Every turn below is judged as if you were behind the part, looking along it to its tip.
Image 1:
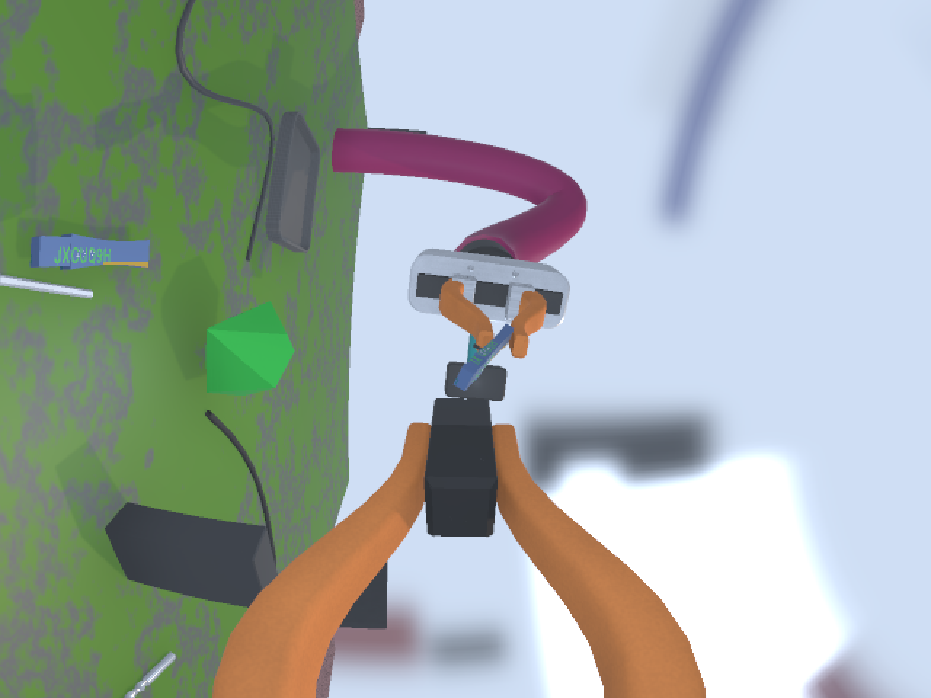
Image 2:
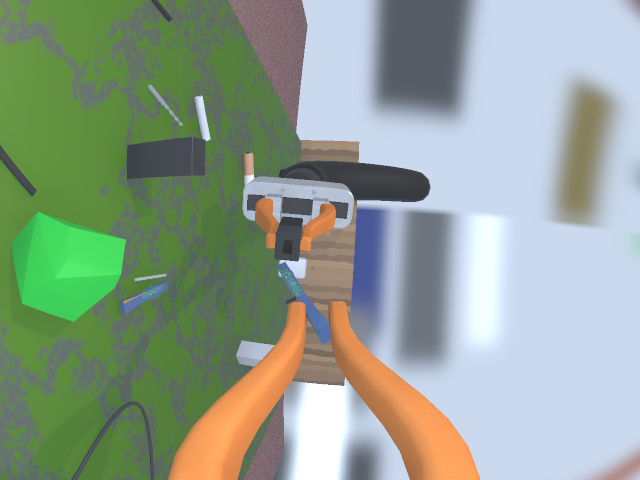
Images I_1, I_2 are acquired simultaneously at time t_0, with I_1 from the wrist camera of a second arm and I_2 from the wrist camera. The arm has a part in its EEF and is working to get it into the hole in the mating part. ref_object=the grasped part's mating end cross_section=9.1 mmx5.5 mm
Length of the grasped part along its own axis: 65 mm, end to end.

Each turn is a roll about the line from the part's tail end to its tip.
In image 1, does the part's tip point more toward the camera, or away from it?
toward
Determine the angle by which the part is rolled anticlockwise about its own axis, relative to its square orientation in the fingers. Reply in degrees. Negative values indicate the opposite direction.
+18
